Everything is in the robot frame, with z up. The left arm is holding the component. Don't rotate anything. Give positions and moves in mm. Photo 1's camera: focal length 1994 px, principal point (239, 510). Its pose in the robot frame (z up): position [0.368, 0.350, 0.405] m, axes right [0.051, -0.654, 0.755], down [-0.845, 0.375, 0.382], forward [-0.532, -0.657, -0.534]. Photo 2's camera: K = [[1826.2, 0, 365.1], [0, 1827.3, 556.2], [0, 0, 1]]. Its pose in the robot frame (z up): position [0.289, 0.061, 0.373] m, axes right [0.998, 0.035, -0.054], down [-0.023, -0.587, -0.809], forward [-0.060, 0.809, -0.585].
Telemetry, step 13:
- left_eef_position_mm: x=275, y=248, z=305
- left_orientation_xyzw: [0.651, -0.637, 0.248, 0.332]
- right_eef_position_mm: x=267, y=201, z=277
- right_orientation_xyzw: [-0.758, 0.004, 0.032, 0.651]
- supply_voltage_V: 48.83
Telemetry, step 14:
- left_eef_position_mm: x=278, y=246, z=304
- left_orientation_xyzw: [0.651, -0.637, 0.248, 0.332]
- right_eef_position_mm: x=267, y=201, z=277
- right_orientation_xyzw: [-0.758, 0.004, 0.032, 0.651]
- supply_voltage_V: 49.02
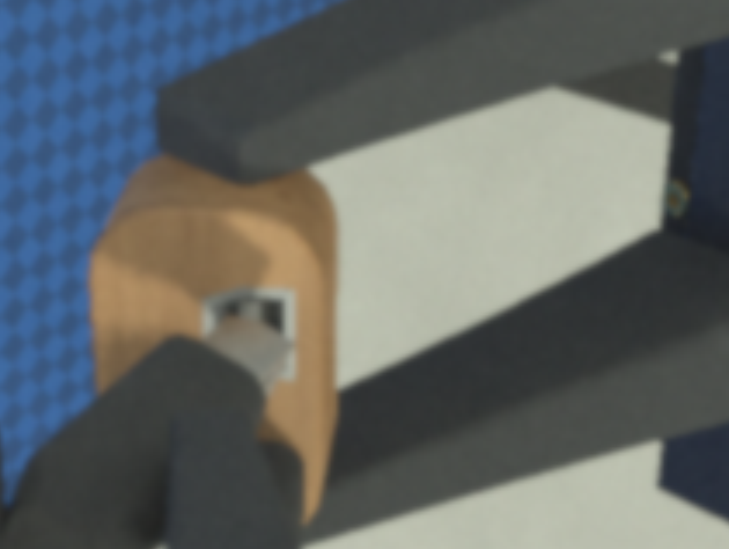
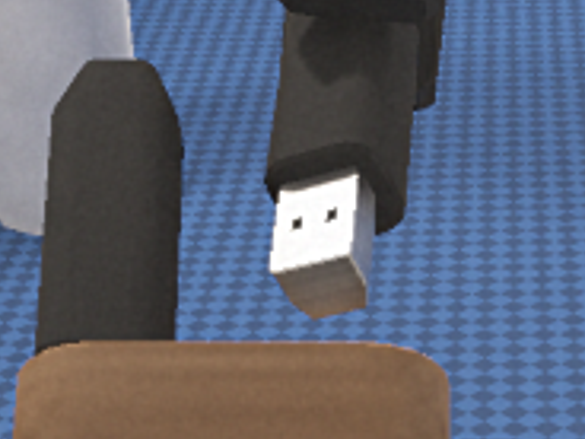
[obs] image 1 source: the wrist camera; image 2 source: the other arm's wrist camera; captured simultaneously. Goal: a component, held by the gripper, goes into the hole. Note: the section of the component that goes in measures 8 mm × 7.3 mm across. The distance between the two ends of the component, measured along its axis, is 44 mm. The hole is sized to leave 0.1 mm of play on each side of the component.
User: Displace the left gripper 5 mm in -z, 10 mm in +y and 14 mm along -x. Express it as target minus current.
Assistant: x=-14, y=10, z=-5
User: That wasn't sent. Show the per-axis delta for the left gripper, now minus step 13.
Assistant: x=3, y=-2, z=-1
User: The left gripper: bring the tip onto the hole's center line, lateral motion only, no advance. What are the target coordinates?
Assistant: x=276, y=247, z=303
